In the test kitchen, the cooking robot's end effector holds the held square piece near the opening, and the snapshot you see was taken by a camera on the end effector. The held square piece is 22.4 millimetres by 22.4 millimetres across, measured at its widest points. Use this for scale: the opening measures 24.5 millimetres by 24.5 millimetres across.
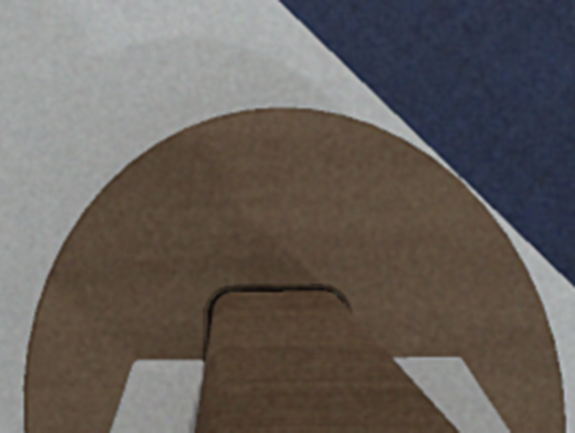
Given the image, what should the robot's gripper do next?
Shift the held square piece 0.9 mm toward the bottom of the picture. Then push it straight in.
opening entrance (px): (279, 368)
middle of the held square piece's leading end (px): (280, 365)
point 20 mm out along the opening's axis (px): (286, 397)

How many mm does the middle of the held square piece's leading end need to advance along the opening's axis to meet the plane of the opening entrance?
Can't tell exactly when looking along the axis: roughly 0 to 13 mm. A side view would settle it.
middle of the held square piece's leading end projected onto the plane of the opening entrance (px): (280, 362)
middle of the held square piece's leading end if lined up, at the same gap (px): (280, 371)
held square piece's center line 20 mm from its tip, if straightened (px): (288, 394)
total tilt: 0°
